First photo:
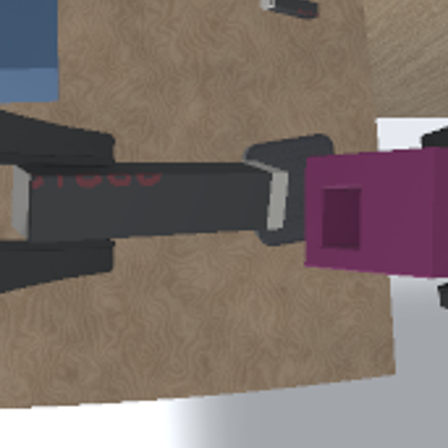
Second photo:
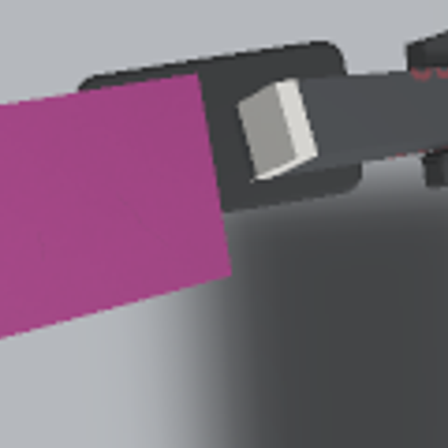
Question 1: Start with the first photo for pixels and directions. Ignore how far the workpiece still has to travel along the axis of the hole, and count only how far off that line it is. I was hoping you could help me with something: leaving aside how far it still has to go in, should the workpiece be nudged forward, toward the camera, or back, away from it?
back

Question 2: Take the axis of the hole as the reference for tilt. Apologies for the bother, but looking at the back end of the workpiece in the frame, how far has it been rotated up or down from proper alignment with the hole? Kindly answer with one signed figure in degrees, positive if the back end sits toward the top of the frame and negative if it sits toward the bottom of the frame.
-3.0°

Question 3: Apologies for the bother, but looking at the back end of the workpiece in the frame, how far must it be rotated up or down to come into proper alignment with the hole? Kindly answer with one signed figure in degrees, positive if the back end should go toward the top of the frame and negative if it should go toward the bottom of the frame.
+3.0°

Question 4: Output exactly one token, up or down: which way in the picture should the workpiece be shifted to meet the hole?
down

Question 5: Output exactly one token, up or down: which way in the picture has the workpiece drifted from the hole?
up

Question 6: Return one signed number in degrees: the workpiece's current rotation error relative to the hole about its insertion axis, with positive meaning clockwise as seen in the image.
13.3

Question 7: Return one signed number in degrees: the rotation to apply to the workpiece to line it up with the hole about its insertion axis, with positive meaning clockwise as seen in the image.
-13.3

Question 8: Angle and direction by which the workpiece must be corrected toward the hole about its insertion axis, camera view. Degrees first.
13.3° counterclockwise

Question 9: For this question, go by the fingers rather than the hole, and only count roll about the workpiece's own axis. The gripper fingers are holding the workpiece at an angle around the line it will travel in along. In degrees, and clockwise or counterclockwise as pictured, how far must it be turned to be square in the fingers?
13.3 degrees, counterclockwise

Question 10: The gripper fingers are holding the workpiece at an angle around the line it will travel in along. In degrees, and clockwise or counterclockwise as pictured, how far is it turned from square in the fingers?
13.3 degrees, clockwise

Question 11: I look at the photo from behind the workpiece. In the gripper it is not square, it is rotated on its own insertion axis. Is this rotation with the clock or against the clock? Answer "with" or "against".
with
